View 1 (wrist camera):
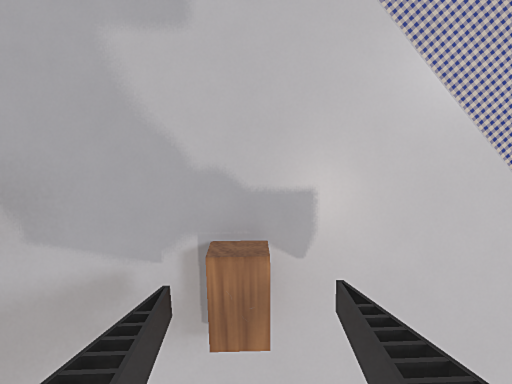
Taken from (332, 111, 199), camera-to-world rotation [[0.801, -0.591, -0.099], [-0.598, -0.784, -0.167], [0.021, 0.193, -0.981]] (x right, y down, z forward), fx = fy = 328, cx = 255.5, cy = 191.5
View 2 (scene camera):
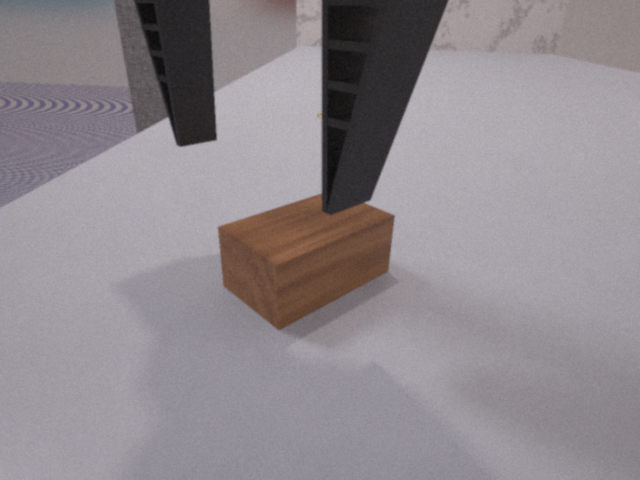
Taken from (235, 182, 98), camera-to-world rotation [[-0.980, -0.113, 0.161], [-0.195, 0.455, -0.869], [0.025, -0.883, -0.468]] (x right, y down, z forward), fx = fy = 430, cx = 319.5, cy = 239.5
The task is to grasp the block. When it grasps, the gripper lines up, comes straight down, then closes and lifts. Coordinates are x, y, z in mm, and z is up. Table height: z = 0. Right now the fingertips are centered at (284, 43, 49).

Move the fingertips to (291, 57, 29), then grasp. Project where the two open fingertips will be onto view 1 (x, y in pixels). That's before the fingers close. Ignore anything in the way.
(173, 255) and (322, 251)

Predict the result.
The fingers miss it, and close on air.
